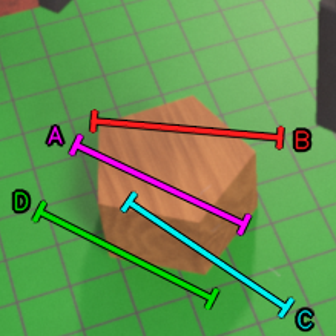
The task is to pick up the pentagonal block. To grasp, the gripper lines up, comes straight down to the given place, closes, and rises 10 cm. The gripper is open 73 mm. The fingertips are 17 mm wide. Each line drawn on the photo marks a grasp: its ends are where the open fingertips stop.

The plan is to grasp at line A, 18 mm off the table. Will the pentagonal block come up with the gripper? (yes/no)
yes
